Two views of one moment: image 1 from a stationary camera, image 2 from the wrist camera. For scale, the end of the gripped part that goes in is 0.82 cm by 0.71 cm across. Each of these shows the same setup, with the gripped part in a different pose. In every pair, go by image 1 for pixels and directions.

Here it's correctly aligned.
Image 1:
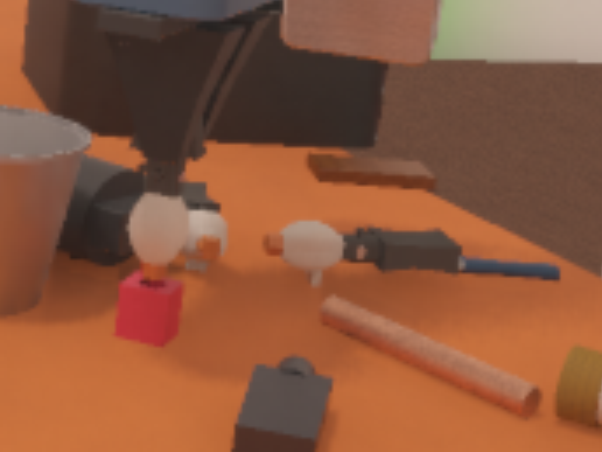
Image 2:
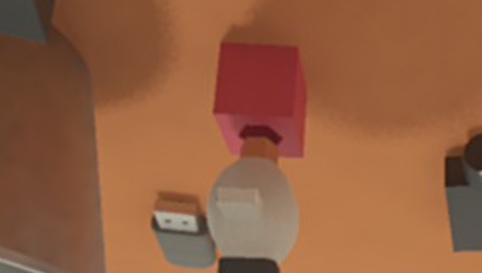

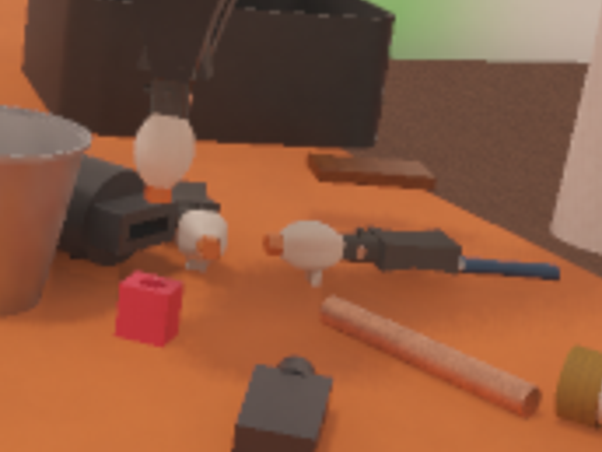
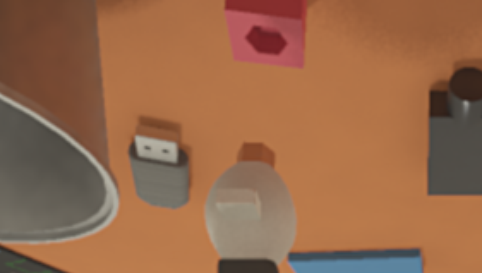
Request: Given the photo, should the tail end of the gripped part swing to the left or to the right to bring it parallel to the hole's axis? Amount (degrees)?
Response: 1° left
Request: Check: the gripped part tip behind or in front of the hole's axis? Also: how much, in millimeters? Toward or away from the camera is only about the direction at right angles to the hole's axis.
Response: 2 mm in front
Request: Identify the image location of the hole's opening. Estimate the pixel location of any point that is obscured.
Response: [152, 283]

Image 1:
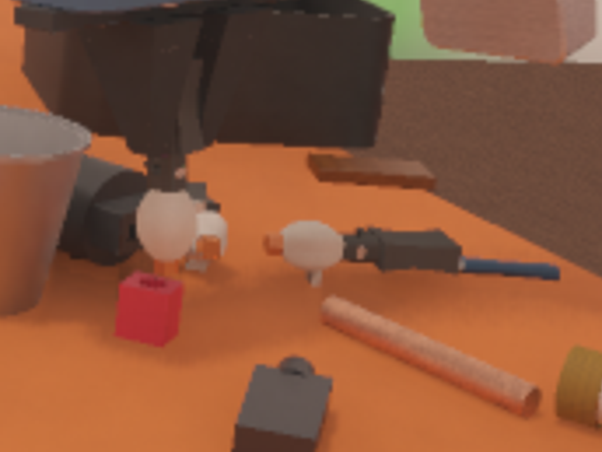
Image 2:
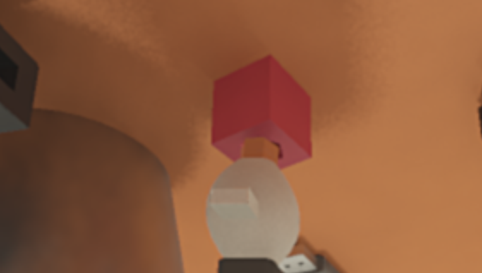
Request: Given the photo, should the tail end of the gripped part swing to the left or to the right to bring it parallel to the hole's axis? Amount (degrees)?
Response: 6° right
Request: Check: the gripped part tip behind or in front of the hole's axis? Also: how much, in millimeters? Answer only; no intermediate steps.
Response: 3 mm behind
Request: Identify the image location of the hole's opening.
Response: [152, 283]

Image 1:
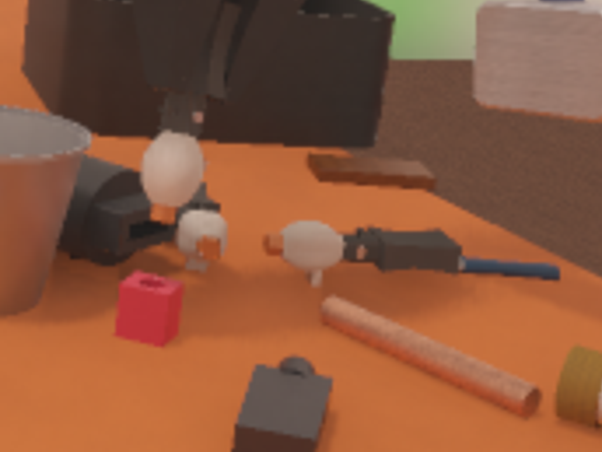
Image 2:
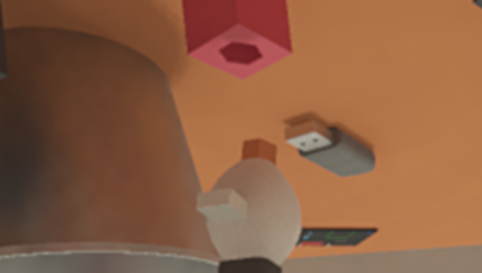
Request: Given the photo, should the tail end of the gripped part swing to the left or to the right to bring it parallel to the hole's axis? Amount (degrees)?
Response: 5° left
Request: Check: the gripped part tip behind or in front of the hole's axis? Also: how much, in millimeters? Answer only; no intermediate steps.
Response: 2 mm in front
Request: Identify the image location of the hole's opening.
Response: [152, 283]
